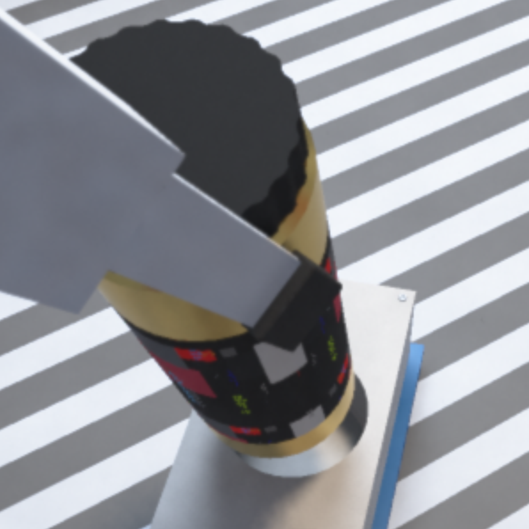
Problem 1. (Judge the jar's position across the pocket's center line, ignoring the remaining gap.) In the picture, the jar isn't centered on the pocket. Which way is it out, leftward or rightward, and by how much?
Leftward, 5.4 mm
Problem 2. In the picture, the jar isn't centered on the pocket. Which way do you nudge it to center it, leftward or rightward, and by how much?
Rightward, 5.4 mm
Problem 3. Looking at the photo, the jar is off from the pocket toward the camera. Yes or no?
Yes
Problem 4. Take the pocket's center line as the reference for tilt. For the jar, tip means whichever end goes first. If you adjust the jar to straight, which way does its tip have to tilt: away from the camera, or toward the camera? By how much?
Toward the camera, 6.4 degrees
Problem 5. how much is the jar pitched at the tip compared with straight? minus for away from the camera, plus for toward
-6.4°
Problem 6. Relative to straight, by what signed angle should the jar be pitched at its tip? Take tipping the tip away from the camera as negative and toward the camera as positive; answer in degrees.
+6.4°
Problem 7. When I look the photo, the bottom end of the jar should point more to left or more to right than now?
left
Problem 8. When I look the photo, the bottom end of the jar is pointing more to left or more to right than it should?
right
